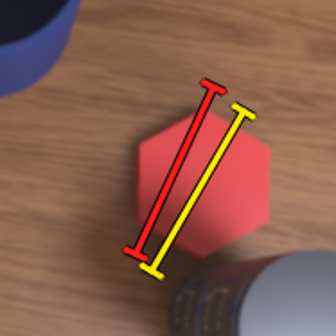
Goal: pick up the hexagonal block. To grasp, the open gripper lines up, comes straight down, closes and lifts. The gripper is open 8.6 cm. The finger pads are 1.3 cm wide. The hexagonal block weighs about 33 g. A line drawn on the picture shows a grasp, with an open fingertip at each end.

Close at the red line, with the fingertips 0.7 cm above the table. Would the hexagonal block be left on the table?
No.
